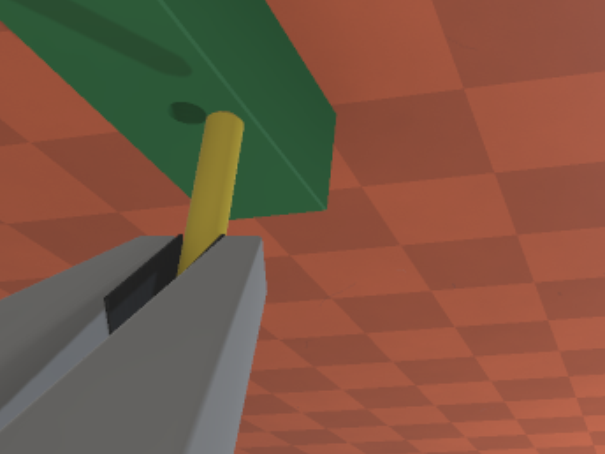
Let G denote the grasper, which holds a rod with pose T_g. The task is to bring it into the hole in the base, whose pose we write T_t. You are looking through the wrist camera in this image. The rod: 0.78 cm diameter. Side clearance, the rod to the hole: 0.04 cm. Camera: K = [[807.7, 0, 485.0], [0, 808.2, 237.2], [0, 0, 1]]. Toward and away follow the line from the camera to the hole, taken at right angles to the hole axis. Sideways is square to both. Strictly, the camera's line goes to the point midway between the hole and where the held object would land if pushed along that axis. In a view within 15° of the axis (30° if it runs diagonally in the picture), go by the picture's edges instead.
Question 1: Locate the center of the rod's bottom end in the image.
[226, 117]
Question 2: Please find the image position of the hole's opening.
[187, 113]
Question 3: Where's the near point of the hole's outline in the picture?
[188, 102]
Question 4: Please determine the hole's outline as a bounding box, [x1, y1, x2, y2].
[167, 101, 206, 124]
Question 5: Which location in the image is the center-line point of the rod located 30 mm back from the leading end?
[204, 241]
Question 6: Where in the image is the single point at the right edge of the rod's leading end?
[238, 120]
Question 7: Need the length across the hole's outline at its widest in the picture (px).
41 px
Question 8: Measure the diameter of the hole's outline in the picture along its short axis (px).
21 px
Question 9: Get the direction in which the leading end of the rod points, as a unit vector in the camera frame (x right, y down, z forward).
[0.00, -0.89, 0.45]
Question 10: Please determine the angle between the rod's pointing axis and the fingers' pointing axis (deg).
45°
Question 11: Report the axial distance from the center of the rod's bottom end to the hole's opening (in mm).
6 mm
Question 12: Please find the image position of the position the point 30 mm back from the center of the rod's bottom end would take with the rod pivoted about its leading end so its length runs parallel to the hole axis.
[204, 241]
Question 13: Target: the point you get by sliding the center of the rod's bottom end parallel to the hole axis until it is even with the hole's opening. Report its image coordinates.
[230, 94]
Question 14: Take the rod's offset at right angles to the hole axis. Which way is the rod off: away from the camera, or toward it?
toward
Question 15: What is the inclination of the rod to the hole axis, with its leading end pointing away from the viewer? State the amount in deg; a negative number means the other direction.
0
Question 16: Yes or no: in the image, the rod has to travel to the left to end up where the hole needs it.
Yes
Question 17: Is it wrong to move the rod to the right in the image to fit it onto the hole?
Yes
